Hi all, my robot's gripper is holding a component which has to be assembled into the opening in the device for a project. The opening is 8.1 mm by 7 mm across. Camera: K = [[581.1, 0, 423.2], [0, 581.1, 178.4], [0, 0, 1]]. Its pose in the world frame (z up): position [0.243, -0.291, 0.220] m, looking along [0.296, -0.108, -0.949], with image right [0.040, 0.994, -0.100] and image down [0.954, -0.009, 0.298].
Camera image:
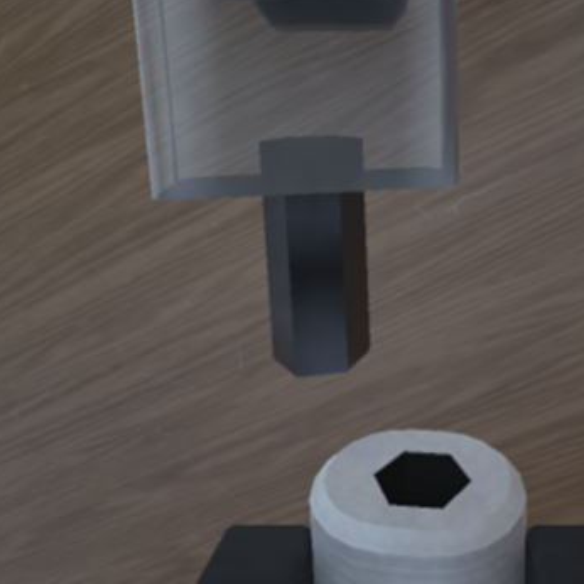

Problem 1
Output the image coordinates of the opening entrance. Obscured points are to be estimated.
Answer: (421,477)
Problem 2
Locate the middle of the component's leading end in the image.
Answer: (322,356)
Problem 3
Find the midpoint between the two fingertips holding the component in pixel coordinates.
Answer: (321,13)
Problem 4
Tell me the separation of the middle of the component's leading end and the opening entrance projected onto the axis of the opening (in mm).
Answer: 12 mm
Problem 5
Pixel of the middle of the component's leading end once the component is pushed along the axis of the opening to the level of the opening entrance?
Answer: (328,508)
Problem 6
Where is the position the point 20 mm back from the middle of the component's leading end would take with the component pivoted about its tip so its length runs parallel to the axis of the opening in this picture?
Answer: (311,87)
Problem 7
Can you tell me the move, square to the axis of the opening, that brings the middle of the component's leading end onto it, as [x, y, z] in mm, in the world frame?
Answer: [0.8, 6.8, -4.3]
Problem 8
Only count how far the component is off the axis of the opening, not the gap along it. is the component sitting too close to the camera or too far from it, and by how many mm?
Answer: too close to the camera, 3 mm
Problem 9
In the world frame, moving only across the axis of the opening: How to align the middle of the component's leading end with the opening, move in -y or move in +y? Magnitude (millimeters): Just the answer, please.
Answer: +y, 7 mm
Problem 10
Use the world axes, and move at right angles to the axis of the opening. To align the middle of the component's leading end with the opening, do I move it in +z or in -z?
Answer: -z
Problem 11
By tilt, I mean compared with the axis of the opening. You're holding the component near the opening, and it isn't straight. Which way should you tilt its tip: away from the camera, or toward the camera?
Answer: toward
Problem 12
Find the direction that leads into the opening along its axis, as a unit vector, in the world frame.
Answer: [0.98, -0.01, 0.18]
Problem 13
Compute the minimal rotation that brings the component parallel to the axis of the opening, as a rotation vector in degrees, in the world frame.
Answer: [0, -2, 0]
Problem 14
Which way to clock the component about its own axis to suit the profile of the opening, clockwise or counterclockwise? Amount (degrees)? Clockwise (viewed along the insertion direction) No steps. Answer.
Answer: Clockwise, 17°
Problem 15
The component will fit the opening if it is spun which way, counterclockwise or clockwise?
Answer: clockwise
